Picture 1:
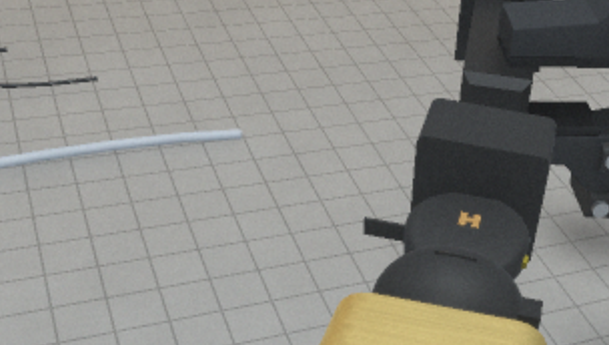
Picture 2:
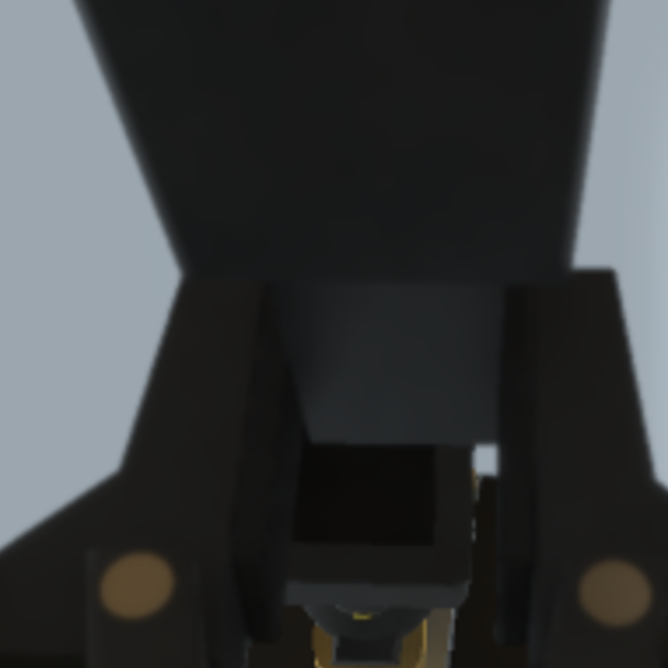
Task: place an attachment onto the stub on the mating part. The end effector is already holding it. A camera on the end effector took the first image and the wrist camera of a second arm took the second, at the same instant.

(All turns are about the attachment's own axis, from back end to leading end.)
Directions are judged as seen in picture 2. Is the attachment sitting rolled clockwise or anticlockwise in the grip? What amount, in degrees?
Anticlockwise, 4.9 deg
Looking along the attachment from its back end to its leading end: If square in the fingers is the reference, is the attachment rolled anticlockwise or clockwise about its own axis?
Clockwise
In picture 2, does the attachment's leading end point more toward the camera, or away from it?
Toward
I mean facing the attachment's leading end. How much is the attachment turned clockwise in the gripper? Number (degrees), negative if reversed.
-4.9
